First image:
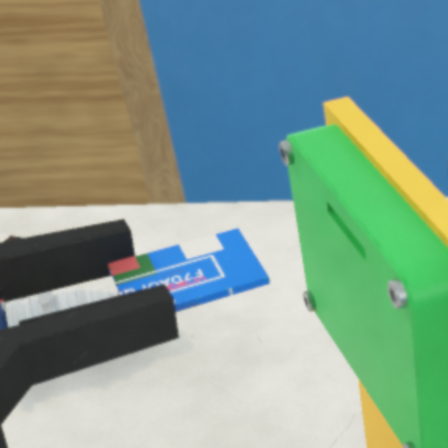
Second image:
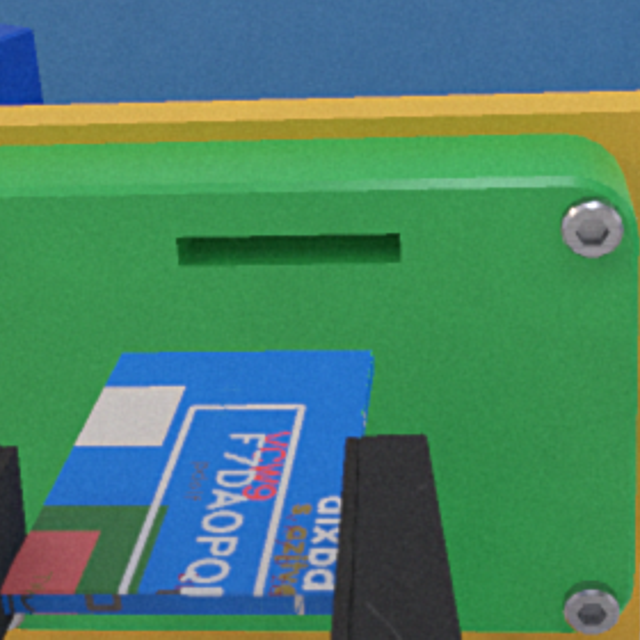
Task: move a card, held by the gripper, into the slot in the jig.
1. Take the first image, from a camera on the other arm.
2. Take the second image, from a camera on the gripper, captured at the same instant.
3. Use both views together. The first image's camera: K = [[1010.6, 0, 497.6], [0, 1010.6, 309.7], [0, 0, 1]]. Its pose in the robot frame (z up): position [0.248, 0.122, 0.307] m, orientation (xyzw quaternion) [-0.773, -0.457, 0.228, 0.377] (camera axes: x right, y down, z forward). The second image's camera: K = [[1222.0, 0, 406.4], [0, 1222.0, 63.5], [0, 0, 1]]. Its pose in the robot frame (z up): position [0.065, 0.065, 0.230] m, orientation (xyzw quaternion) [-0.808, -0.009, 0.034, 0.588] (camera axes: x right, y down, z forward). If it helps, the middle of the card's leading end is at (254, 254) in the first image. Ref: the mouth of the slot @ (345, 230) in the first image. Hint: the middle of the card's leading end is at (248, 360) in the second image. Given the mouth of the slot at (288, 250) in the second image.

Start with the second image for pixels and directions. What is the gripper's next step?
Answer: It's lined up and straight, so push it straight in.

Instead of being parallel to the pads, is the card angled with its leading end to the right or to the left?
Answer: Right
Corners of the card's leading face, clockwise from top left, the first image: (238, 227), (269, 276), (270, 283), (239, 234)
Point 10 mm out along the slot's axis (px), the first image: (307, 240)
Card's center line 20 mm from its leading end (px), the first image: (171, 278)
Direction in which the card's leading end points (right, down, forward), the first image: [0.88, -0.30, 0.38]
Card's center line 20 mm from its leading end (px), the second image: (203, 495)
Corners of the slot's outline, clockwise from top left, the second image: (175, 237), (400, 233), (401, 263), (179, 266)
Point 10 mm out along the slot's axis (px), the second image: (274, 292)
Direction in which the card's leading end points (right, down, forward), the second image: [0.05, -0.31, 0.95]
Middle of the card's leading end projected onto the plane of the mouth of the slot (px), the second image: (285, 248)
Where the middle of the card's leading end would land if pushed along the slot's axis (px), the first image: (345, 228)
